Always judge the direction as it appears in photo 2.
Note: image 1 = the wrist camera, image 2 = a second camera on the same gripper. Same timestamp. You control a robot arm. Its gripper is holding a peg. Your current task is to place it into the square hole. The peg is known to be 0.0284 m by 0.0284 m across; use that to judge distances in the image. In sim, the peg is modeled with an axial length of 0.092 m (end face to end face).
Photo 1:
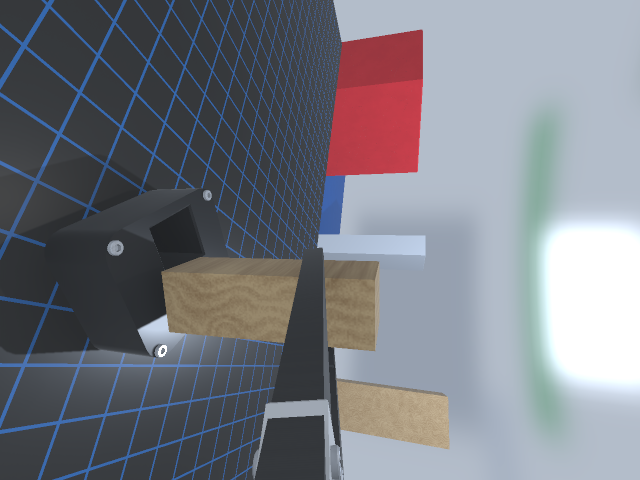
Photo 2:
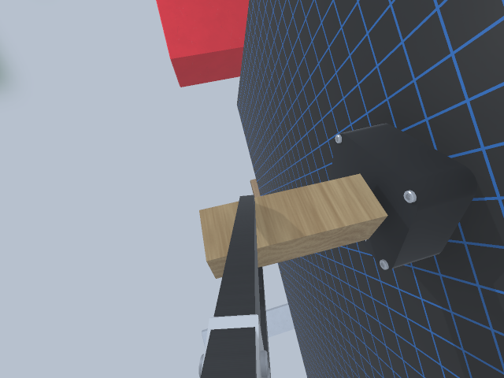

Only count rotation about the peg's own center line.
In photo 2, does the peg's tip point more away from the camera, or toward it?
away

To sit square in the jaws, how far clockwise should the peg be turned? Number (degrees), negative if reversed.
-22

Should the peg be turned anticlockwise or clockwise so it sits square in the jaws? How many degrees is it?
anticlockwise, 22 degrees
